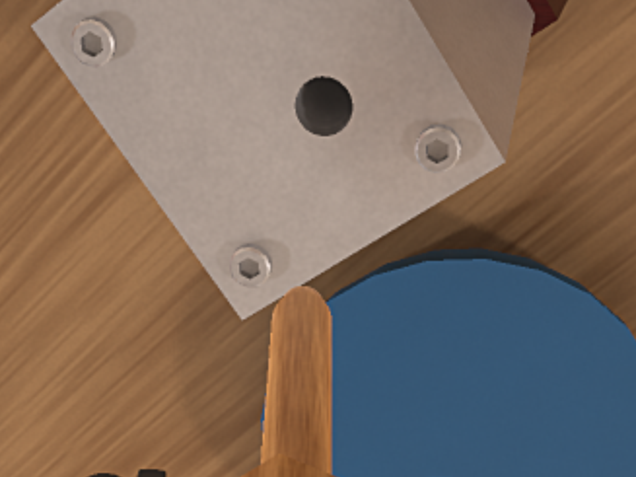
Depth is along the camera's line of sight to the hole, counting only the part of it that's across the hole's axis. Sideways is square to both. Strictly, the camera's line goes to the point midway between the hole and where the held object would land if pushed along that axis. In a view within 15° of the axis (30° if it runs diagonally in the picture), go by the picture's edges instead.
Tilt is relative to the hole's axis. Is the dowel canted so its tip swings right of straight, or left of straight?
Left
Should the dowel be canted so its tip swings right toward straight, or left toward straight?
Right
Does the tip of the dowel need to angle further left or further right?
Further right
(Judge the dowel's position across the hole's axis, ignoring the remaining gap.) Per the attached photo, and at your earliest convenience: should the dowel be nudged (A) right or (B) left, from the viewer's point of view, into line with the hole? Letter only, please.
B
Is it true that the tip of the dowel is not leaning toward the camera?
Yes
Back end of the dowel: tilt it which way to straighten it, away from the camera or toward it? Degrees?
Away from the camera, 4°
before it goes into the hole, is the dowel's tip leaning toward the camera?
no
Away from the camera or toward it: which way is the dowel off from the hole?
away
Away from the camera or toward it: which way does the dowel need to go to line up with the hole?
toward
